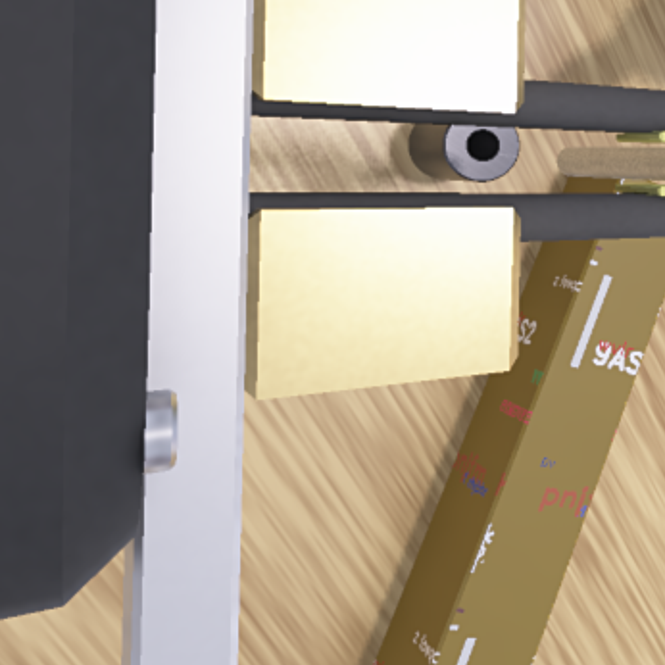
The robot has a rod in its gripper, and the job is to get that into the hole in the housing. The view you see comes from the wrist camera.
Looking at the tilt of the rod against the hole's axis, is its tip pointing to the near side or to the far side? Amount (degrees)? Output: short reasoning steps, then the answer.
If it were straight, the rod would be seen about 24° from end-on
It's seen about 24° from end-on
Its rear end leans 24 - 24 = 0°
So: 0°
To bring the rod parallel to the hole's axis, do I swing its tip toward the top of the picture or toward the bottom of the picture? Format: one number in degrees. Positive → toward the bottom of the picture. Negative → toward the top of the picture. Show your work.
Tip at (571, 161)
20 mm back along its center line: (632, 162)
If it were straight, that would be at (632, 162)
The difference has a component of 0.0 px toward the top of the picture
At about 7.01 px/mm, that's 0.0 / 7.01 = 0.0 mm
Its rear end leans asin(0.0 / 20) = 0° that way
So: 0
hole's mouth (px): (483, 145)
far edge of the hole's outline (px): (500, 145)
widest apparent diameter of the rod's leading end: 29 px
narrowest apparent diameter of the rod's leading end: 29 px
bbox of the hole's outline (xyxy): [465, 128, 500, 161]
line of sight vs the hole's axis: 19°
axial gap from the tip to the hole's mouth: 37.6 mm
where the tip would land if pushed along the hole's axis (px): (483, 159)
